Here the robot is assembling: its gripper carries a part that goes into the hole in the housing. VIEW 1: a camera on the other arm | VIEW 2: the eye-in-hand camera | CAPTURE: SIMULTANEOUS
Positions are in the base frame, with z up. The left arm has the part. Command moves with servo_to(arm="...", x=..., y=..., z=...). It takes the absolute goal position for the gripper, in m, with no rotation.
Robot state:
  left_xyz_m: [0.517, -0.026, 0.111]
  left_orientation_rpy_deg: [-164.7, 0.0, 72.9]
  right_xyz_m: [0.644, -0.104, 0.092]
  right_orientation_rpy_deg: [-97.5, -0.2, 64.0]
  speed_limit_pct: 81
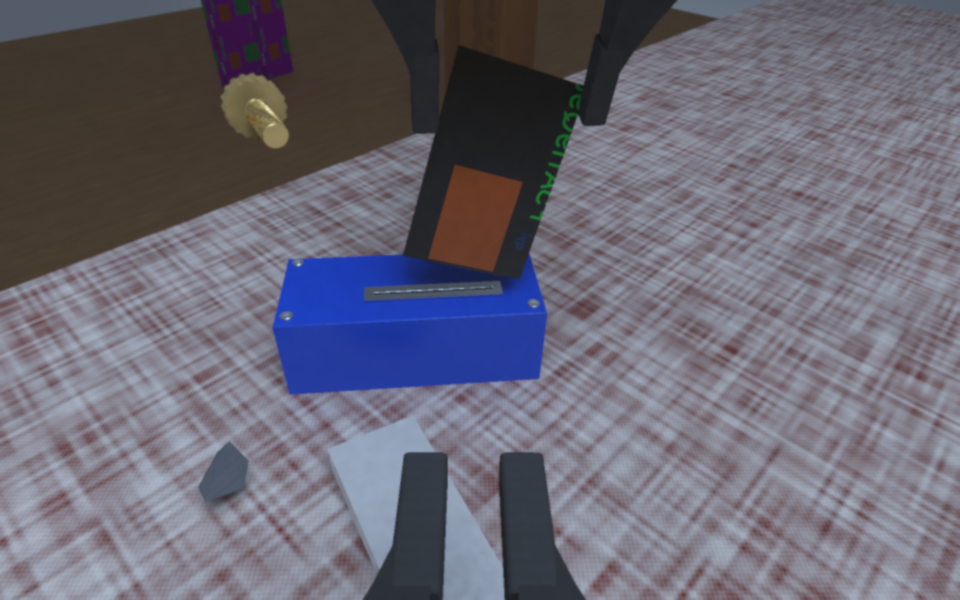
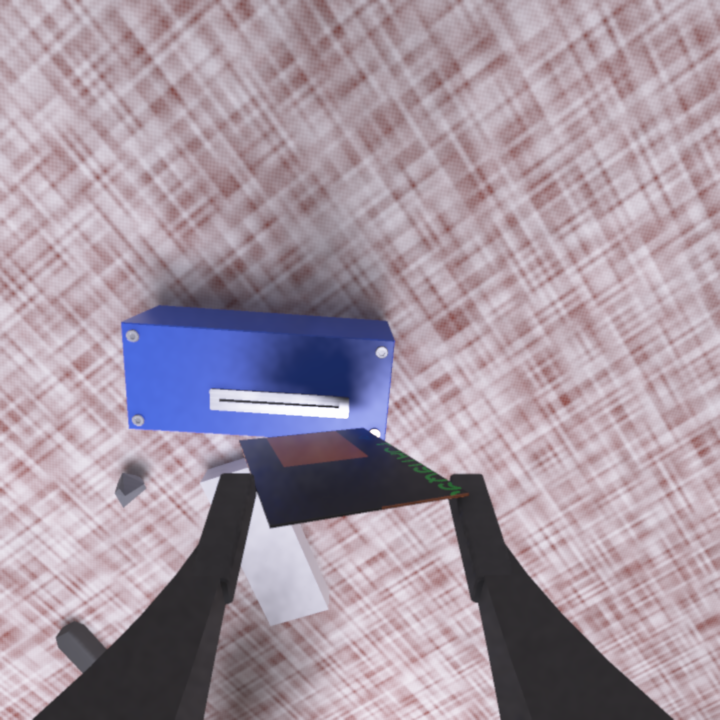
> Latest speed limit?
81%
